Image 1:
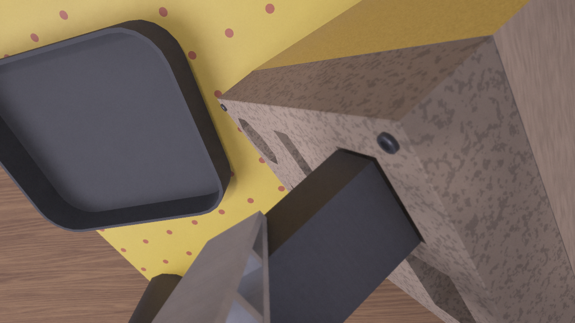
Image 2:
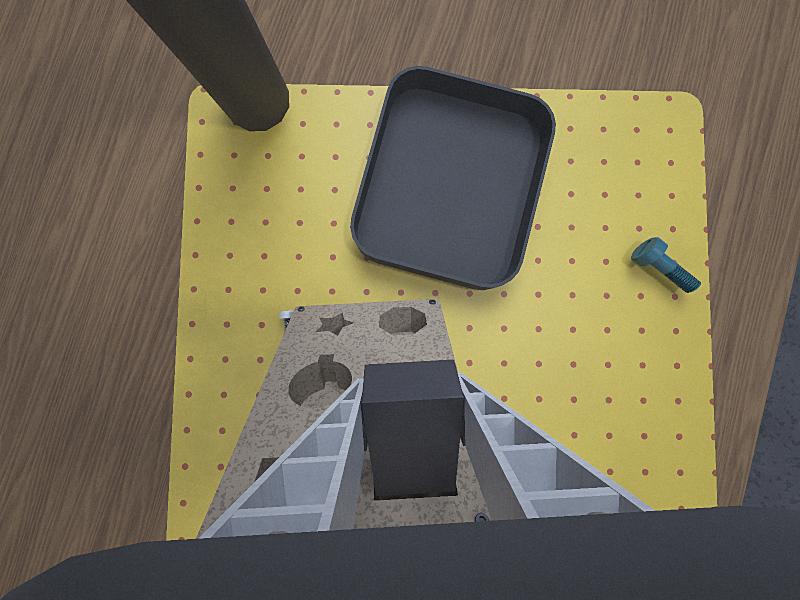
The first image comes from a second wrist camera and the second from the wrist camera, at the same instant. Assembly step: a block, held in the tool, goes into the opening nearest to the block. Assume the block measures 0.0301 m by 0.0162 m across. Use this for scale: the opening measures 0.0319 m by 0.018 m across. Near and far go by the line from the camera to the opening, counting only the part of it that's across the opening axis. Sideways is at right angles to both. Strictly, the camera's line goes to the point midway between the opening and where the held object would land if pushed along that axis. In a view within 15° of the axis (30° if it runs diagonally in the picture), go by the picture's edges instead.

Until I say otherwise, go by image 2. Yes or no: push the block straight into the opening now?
Yes. It's lined up and straight, so guide it straight in.
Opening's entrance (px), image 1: (380, 194)
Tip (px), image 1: (379, 194)
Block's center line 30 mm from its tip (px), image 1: (299, 270)
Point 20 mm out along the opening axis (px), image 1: (328, 244)
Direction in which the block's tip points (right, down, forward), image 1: [0.74, -0.65, 0.19]
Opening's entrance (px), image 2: (414, 474)
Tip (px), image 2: (414, 473)
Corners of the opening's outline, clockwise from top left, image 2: (375, 455), (450, 451), (458, 495), (373, 500)
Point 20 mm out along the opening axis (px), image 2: (413, 444)
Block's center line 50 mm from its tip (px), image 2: (411, 385)
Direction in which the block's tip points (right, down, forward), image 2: [0.04, 0.85, 0.53]
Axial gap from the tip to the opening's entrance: 0 mm
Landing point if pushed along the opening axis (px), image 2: (414, 473)
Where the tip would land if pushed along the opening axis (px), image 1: (379, 194)
